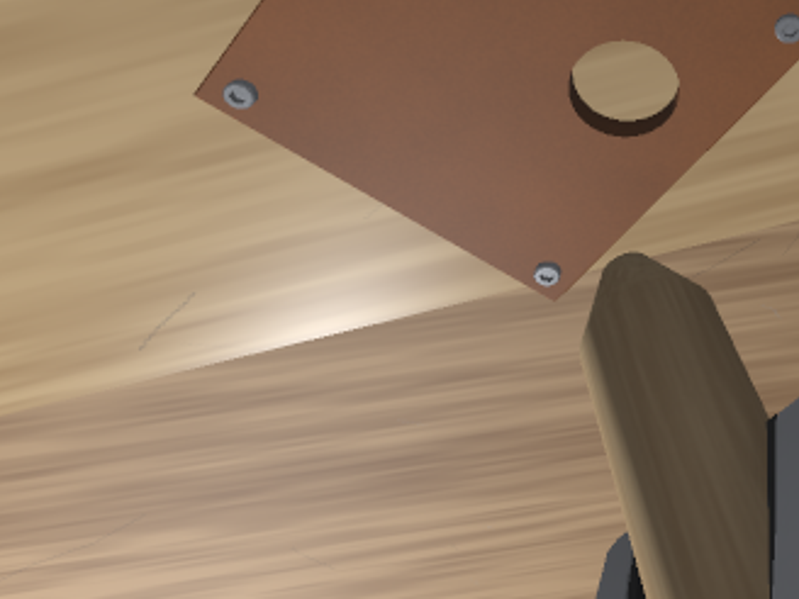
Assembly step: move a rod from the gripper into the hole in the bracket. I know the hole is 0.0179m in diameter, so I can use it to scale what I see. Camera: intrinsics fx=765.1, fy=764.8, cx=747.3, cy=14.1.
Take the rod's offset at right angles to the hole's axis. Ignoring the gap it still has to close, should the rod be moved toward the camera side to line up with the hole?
Yes

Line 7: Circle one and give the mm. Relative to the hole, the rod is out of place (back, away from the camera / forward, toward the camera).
Back, away from the camera, 12.9 mm

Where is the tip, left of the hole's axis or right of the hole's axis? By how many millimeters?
3.5 mm right

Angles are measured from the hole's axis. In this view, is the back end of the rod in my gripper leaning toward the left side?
No

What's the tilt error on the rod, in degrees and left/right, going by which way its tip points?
20° left

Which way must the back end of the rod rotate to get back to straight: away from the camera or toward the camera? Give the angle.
Toward the camera, 2°
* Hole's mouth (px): [624, 90]
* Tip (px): [626, 271]
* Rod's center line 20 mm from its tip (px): [673, 396]
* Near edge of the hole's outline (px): [630, 41]
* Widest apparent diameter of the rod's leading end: 52 px
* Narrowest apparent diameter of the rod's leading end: 34 px
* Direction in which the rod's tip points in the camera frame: [-0.40, -0.46, 0.79]
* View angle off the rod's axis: 49 degrees

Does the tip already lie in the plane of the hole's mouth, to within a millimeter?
No
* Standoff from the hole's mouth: 26.7 mm
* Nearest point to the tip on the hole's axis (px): [608, 192]
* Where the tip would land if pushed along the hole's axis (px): [637, 159]
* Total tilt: 20 degrees
